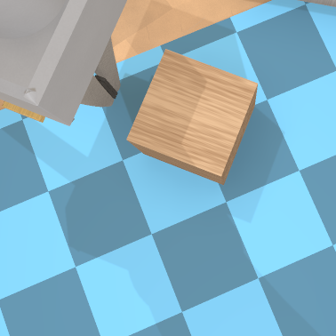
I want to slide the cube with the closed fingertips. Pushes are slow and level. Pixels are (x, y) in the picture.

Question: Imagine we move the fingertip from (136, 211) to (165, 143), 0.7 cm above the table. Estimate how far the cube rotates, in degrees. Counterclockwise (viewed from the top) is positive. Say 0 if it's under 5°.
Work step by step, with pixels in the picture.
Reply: In the picture, it goes mostly up.
The center of mass is at (196, 121). Projected to the push's height, it's at (199, 128).
The push's line passes left of the center of mass.
Pushing up, left of the center of mass, turns it clockwise.
Answer: -26
